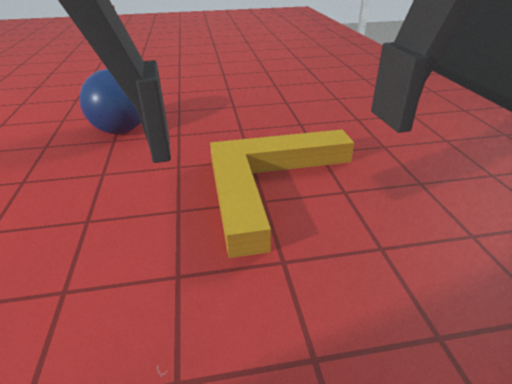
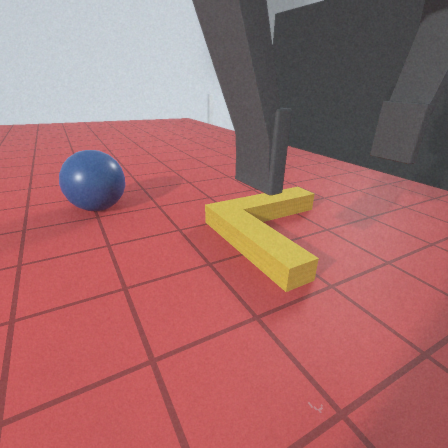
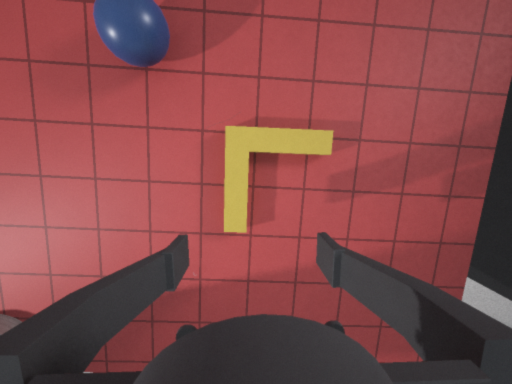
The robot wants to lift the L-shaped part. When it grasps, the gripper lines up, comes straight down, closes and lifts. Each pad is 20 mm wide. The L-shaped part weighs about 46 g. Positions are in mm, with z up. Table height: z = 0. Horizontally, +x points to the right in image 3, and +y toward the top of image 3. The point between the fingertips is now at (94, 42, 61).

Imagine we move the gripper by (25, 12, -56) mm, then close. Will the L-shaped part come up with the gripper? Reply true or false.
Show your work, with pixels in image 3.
Open fingertips: (231, 212) and (324, 211)
Their height above the table: 6 mm
Way in: a finger hits the L-shaped part at (229, 203).
Answer: false

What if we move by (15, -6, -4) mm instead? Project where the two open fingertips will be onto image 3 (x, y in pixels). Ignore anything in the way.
(211, 255) and (334, 252)

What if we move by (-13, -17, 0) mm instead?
(171, 272) and (297, 270)

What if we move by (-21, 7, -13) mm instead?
(164, 234) and (283, 232)
